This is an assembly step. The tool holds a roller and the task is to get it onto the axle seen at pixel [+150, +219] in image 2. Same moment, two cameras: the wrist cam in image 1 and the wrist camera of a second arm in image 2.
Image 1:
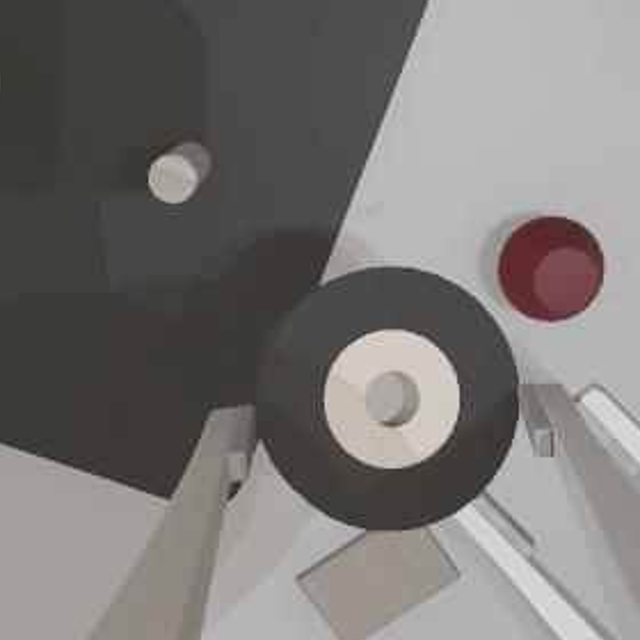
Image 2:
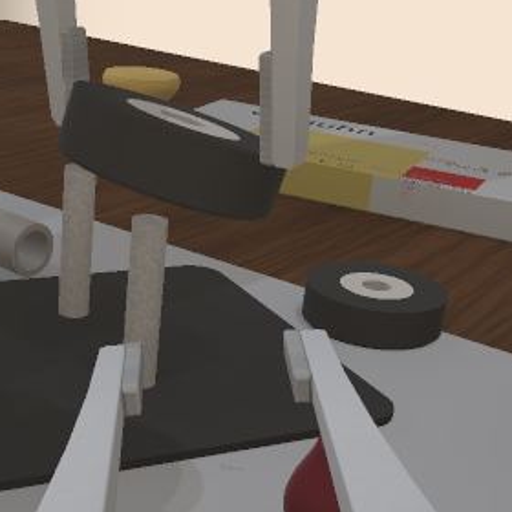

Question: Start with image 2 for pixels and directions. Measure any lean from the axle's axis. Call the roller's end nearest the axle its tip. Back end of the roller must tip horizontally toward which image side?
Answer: Left

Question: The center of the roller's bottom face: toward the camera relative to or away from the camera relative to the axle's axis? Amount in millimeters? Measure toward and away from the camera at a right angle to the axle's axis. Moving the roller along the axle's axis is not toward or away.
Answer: Toward, 44.1 mm

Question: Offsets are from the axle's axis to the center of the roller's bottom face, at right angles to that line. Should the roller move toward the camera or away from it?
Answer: away

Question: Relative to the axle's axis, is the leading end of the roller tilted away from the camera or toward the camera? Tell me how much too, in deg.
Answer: Toward, 5°

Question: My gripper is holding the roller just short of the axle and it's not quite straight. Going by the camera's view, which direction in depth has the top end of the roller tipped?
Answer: Away from the camera
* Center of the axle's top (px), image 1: (172, 179)
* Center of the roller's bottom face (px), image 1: (377, 396)
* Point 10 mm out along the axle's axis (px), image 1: (166, 184)
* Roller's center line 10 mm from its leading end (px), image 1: (391, 398)
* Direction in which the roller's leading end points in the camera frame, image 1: [-0.18, -0.02, 0.98]
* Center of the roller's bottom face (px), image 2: (163, 180)
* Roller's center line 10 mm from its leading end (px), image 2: (182, 123)
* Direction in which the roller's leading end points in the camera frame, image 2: [-0.32, 0.91, 0.27]
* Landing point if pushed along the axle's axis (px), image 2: (154, 296)
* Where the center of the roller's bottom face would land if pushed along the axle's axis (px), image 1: (367, 362)
